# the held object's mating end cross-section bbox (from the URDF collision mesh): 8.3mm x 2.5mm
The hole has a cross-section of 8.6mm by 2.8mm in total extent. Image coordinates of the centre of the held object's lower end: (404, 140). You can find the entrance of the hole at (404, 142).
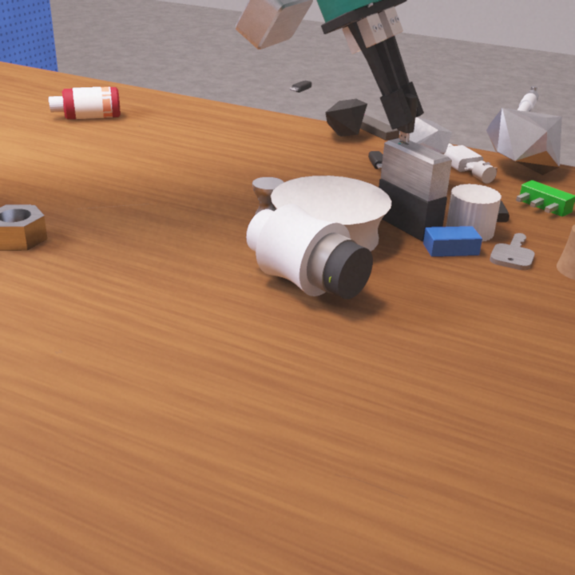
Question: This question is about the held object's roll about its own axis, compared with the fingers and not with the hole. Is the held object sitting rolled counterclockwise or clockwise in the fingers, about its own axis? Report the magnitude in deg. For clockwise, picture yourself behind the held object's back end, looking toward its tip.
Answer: Hard to tell from this view: probably between 47° clockwise and 9° clockwise. A closer look or another angle would help.

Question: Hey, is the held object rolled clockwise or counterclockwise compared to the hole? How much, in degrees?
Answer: Hard to tell from this view: somewhere between 19° clockwise and 19° counterclockwise. A closer look or another angle would help.
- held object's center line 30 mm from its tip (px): (409, 96)
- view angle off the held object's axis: 71°
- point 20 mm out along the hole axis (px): (407, 113)
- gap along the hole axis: 1 mm
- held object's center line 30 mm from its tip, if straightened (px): (409, 96)
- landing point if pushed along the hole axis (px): (403, 142)
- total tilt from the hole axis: 0°
